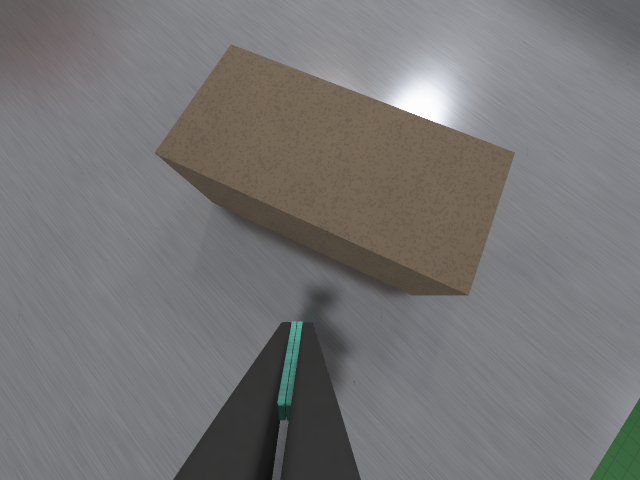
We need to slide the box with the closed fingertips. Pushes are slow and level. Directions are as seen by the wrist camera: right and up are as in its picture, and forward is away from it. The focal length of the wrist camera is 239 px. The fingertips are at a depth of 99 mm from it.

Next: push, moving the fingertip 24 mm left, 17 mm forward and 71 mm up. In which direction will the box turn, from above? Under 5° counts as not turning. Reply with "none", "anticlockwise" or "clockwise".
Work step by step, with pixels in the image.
The push goes from [297, 327] to [251, 169].
In the image, it goes mostly up.
The center of mass is at [331, 183]. Projected to the push's height, it's at [333, 158].
The push's line passes left of the center of mass.
Pushing up, left of the center of mass, turns it clockwise.
Answer: clockwise
